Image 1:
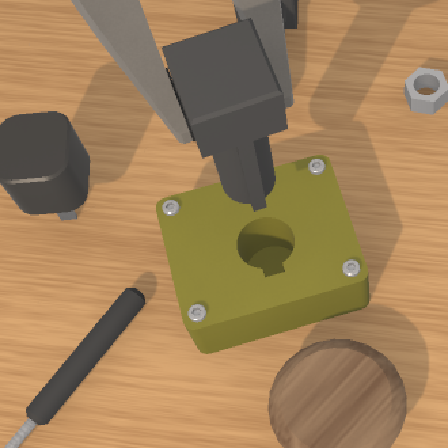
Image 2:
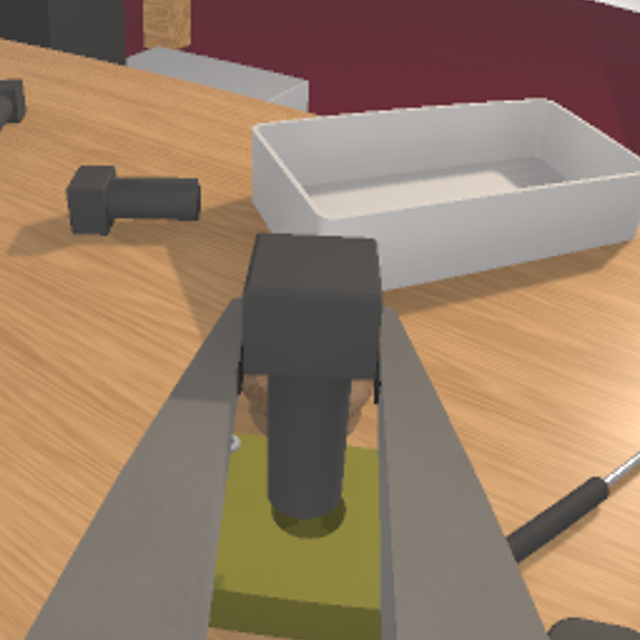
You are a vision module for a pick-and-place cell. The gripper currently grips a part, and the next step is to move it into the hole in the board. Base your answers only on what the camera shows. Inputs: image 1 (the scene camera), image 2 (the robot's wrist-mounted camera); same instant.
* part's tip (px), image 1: [248, 179]
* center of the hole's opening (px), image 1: [265, 242]
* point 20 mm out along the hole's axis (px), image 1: [257, 213]
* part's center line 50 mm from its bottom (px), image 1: [227, 95]
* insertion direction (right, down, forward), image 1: [0.05, 0.39, 0.92]
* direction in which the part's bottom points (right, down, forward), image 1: [0.00, 0.29, 0.96]
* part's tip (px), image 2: [304, 491]
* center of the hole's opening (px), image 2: [308, 508]
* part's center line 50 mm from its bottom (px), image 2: [312, 318]
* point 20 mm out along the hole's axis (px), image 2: [311, 462]
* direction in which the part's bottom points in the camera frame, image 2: [-0.05, 0.88, 0.47]
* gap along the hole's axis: 22.8 mm
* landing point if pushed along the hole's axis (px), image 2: [301, 543]
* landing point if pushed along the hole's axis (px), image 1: [258, 214]
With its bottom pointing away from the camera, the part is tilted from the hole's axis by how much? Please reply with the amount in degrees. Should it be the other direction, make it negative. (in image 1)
+7
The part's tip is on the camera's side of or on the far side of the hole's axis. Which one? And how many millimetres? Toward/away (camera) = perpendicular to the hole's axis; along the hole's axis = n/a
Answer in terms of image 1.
far side, 12.2 mm
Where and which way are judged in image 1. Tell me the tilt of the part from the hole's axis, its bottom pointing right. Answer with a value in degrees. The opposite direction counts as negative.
-1
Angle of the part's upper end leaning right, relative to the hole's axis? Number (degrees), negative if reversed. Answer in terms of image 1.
+1
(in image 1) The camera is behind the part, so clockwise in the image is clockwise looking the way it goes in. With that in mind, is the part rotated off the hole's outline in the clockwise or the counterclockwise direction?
It's rotated off in the counterclockwise direction.
